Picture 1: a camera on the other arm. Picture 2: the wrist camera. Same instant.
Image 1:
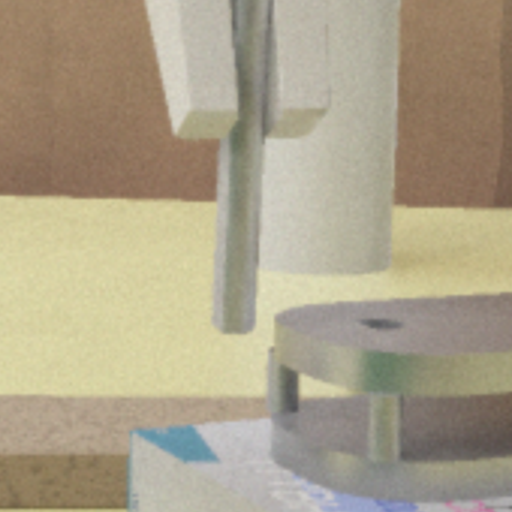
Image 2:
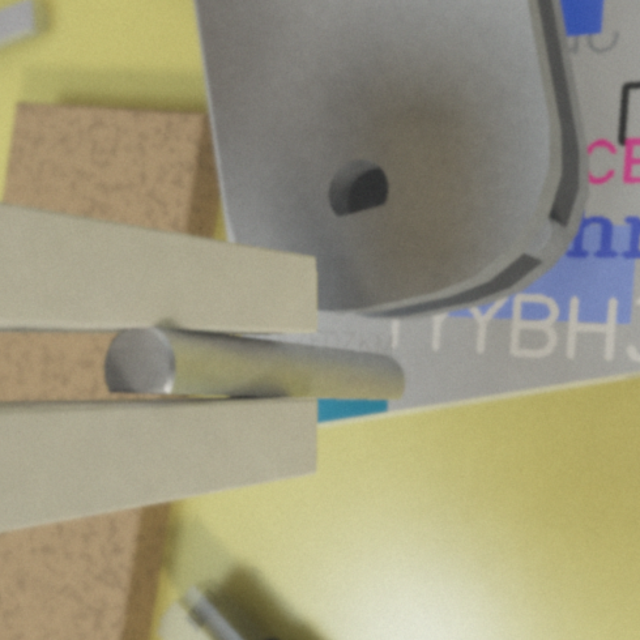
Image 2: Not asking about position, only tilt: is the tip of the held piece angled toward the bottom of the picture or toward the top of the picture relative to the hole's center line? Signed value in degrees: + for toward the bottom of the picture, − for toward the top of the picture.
1
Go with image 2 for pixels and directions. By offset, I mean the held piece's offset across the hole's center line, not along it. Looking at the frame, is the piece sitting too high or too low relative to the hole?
Too low
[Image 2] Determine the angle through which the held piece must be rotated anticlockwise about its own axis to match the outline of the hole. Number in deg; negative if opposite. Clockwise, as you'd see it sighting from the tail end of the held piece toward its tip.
10
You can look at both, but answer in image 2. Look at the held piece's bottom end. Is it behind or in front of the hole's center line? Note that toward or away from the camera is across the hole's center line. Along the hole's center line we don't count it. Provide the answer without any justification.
In front
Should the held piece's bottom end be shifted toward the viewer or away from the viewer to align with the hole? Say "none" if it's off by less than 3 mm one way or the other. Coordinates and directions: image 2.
Away
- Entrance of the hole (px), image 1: (378, 324)
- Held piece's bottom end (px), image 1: (230, 330)
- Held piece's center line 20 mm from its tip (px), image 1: (236, 190)
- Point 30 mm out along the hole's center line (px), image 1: (387, 119)
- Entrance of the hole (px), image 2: (358, 191)
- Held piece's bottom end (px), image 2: (378, 382)
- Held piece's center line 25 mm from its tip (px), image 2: (283, 376)
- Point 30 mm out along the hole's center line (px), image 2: (235, 142)
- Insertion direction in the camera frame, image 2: [0.52, 0.02, 0.85]
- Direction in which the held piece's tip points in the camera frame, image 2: [0.52, 0.04, 0.85]
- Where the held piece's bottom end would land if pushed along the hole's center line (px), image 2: (379, 382)
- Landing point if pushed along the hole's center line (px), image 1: (230, 331)
